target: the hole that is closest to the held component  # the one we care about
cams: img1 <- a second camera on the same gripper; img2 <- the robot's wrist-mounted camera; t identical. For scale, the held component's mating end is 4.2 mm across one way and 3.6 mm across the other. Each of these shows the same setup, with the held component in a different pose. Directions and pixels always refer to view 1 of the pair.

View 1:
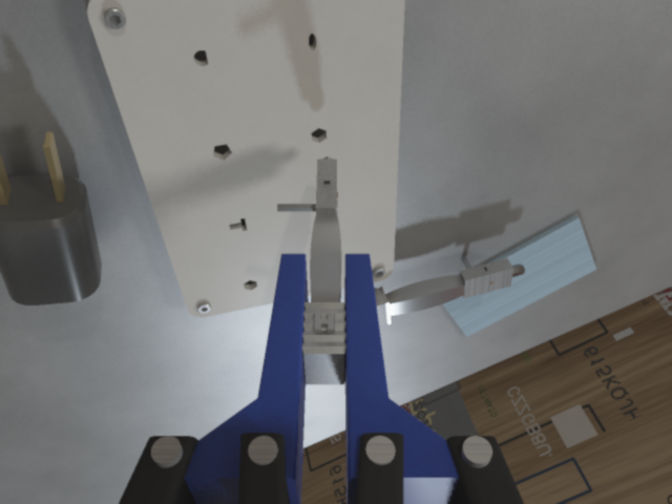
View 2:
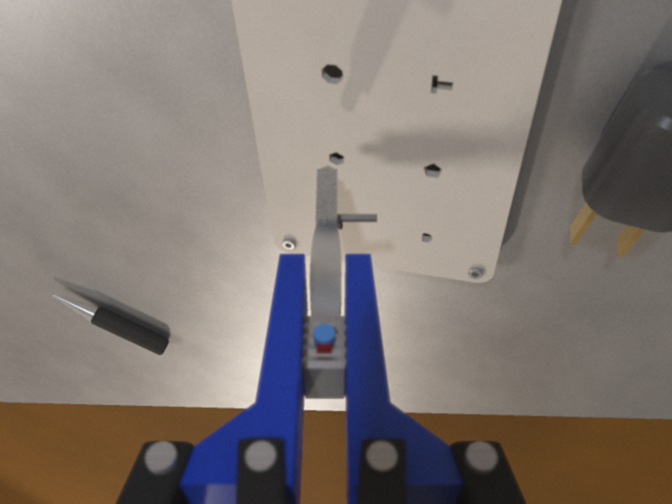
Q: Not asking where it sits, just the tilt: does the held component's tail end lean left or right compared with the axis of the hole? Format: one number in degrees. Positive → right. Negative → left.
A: -13.6
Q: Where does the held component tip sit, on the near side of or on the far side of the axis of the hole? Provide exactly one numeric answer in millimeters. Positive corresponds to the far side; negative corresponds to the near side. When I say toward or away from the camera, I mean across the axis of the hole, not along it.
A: +2.9

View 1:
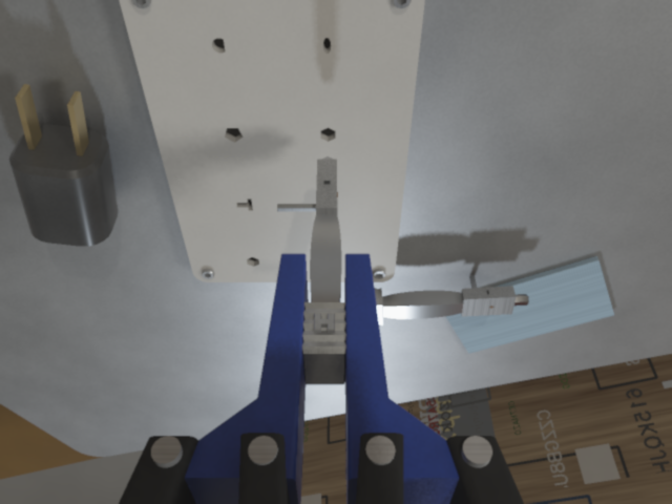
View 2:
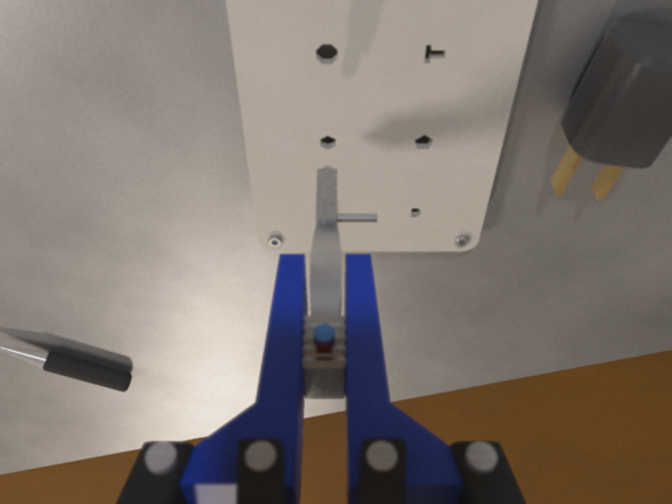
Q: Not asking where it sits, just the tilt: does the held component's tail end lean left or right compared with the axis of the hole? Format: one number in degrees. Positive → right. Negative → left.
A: 0.0
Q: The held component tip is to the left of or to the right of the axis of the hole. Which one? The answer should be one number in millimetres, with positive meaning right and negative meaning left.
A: 0.0
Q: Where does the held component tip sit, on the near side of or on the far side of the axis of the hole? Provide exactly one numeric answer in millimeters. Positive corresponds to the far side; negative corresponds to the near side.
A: 0.0

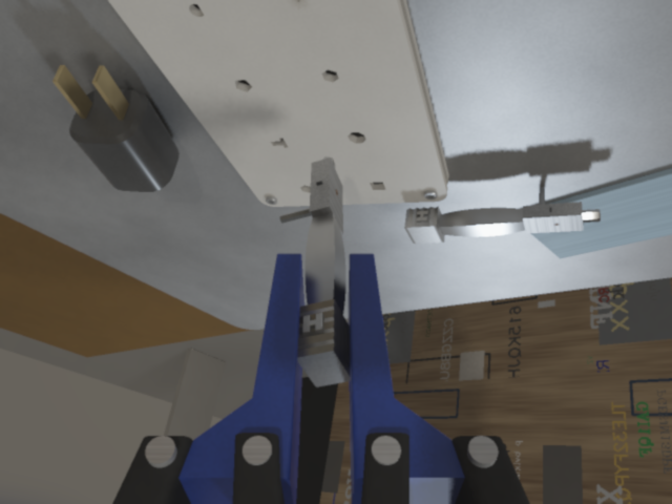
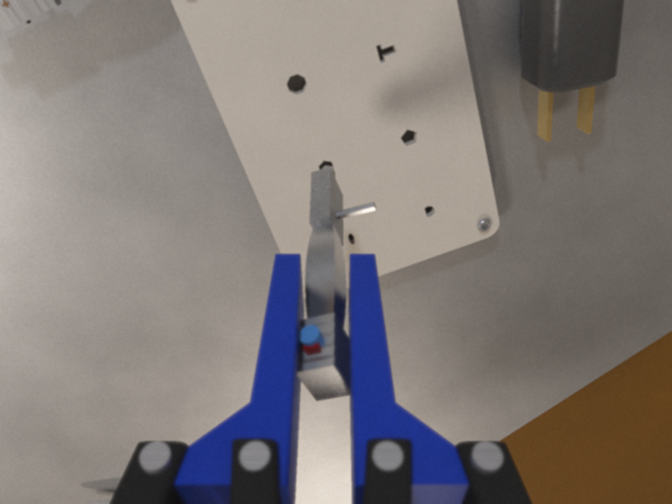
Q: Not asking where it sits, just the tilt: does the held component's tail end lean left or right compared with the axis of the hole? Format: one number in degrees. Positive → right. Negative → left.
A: +6.2
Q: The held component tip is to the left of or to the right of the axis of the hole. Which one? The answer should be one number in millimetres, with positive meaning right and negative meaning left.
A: +3.8
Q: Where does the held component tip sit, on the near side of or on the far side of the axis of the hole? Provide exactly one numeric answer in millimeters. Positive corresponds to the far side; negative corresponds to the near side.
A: +7.9
